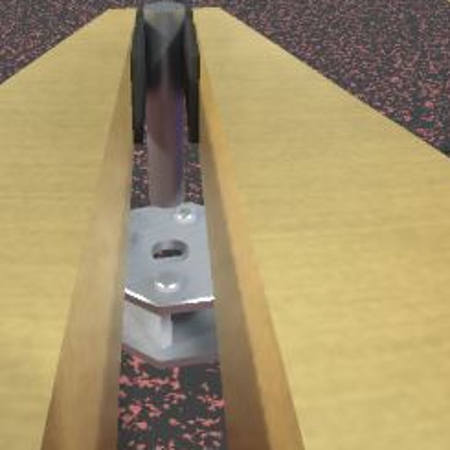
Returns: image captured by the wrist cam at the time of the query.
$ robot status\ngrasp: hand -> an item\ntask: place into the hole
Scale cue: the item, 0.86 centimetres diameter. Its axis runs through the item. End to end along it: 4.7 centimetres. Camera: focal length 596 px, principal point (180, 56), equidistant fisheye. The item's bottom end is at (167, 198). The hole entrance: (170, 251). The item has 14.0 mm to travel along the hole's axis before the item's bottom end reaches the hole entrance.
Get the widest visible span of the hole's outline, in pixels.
39 px
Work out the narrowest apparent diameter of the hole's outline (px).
24 px
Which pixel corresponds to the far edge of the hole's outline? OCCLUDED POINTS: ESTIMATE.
(170, 239)
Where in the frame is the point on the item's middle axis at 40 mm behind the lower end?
(164, 38)
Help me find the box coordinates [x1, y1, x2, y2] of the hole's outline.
[151, 239, 190, 263]
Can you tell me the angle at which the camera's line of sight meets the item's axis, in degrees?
57.1 deg
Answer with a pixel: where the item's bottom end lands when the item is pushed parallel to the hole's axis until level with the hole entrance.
(167, 244)
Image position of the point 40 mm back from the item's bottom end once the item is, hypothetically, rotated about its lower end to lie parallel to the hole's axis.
(164, 38)
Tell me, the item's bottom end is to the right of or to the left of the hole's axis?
left
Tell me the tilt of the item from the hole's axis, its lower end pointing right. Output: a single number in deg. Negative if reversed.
0.0
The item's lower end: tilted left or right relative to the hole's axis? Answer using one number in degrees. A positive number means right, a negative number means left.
0.0
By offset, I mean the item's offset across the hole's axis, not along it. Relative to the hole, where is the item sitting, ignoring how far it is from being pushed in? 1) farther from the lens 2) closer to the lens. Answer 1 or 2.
1
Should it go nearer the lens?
Yes
